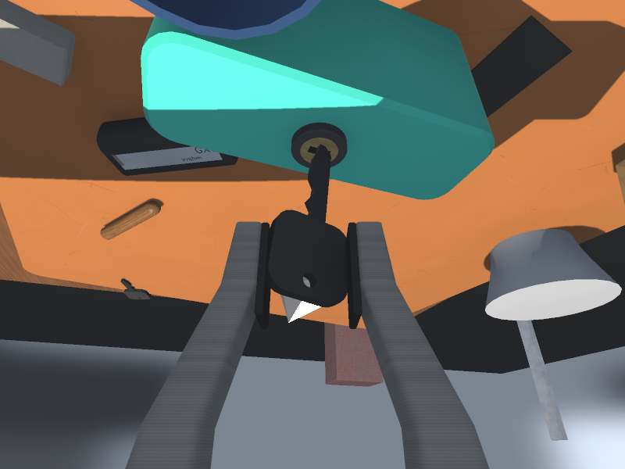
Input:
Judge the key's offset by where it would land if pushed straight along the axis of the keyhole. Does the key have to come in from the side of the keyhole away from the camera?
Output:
No

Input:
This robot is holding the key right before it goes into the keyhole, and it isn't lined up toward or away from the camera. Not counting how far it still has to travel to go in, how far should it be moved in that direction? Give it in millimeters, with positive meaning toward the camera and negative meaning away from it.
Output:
-2 mm

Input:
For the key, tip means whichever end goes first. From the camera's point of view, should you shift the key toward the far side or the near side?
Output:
The far side

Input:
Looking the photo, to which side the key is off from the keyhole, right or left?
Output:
Right

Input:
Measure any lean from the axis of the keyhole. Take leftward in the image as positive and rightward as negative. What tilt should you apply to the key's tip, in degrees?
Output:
5°

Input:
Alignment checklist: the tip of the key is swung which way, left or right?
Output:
right

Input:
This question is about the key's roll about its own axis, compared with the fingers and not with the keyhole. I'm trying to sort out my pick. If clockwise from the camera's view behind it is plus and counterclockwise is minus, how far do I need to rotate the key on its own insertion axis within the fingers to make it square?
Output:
-31°

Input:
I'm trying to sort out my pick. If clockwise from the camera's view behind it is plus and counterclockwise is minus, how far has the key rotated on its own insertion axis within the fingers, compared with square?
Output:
31°

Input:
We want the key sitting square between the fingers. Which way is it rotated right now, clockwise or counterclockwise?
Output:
Right now it's rotated clockwise, by 31°.

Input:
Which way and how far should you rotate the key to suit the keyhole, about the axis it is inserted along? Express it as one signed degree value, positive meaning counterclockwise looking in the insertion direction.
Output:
+11°

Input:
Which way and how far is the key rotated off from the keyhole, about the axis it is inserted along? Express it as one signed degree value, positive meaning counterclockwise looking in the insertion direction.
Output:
-11°
